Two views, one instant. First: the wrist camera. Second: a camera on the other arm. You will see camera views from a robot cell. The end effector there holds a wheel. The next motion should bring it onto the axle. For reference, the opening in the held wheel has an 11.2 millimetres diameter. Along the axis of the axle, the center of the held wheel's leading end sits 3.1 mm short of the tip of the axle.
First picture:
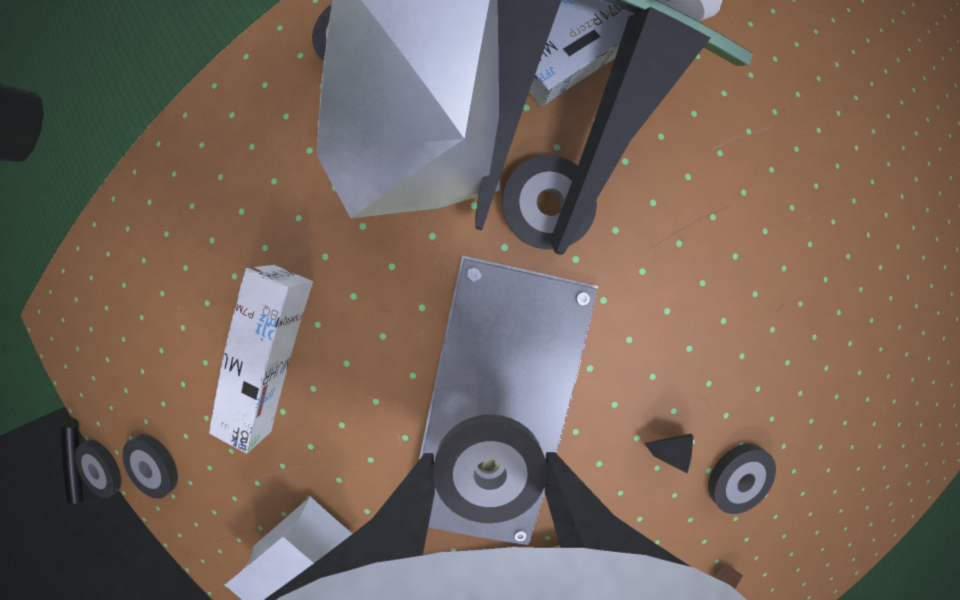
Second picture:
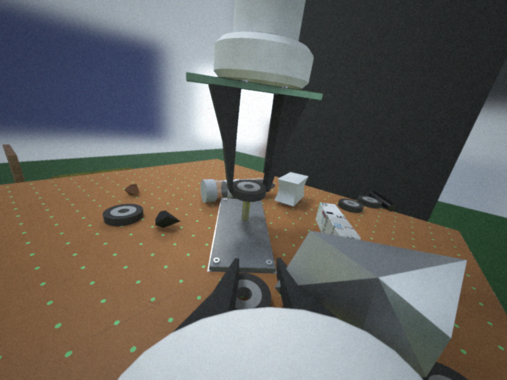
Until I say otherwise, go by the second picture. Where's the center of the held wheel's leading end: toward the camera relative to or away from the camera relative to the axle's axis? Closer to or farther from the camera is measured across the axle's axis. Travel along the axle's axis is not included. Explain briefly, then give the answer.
The second picture: leading end at (248, 193), axle at (247, 195)
The first picture: leading end at (489, 464), axle at (488, 465)
Let g be the gap along the axis, d the offset away from the second picture's camera, and s the offset to the right in the second picture
s ≈ 0.4 mm
In the second picture it looks 2.0 mm out along the axis: 0.89 g + 0.45 d = 2.0
In the first picture it looks -0.3 mm out along the axis: 0.4 g + 0.86 d - 0.32 s = -0.3
Solving: g = 3.1 mm, d = -1.6 mm
=> Toward

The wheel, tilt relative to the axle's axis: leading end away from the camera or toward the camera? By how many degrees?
0°
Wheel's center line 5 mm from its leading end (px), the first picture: (489, 470)
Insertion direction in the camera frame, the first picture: [0.00, -0.05, 1.00]
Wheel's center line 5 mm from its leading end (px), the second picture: (248, 189)
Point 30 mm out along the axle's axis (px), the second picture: (250, 170)
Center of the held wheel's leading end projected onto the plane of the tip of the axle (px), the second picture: (247, 196)
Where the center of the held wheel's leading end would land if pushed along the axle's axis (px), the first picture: (489, 461)

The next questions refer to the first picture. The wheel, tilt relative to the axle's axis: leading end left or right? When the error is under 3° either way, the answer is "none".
none
